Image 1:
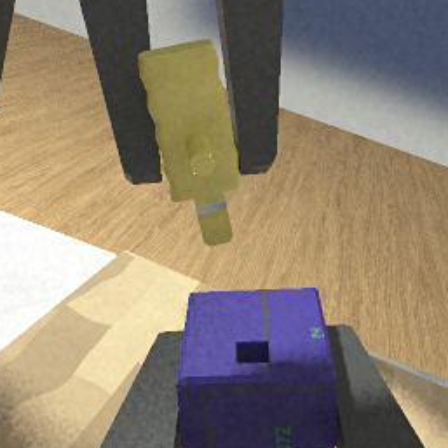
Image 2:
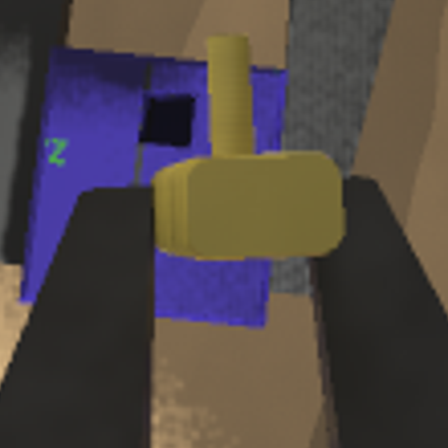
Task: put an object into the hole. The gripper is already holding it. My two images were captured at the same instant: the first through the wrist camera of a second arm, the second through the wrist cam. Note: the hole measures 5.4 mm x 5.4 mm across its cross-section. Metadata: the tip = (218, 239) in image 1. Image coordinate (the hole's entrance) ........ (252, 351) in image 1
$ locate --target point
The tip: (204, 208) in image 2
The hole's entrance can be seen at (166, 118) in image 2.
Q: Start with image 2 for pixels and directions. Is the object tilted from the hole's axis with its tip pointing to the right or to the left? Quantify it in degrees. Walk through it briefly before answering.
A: Tip at (204, 208)
30 mm back along its center line: (259, 205)
If it were straight, that would be at (198, 201)
The difference has a component of 61.4 px to the right
At about 13.94 px/mm, that's 61.4 / 13.94 = 4.4 mm
Its rear end leans asin(4.4 / 30) = 8° that way, so its tip points to the left
=> Left, 8°
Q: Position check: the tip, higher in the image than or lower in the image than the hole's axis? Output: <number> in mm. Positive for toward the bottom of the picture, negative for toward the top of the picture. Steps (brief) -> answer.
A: Tip at (204, 208), hole at (166, 118)
Gap along the axis ≈ 16.4 mm
Pushed straight in, it lands at (207, 211)
Its miss has a component of 92.7 px toward the bottom of the picture
Scale that way ≈ 9.92 px/mm
Offset = 92.7 / 9.92 = 9.3 mm
=> 9.3
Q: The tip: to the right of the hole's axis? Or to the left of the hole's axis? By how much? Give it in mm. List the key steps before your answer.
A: Tip at (204, 208), hole at (166, 118)
Gap along the axis ≈ 16.4 mm
Pushed straight in, it lands at (207, 211)
Its miss has a component of 40.8 px to the right
Scale that way ≈ 9.69 px/mm
Offset = 40.8 / 9.69 = 4.2 mm
=> Right, 4.2 mm
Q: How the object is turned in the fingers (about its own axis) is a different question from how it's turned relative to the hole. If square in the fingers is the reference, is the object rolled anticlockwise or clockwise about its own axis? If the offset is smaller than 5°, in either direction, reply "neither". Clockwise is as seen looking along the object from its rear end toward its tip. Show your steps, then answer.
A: Across its tip, its midline runs from (203, 188) to (205, 228)
Square in the fingers, that would run from (203, 188) to (205, 228)
So it's rolled about 0°
=> neither
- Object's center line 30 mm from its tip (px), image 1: (179, 65)
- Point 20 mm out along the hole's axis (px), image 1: (248, 244)
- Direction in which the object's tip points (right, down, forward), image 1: [0.17, 0.91, 0.37]
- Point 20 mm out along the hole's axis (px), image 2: (157, 101)
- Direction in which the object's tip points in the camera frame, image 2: [-0.13, 0.25, 0.96]
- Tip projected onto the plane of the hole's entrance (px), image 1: (223, 321)
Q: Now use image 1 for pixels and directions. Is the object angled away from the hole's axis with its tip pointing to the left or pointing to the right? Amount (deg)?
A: Right, 8°
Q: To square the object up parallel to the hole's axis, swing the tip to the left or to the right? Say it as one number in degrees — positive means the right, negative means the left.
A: -8
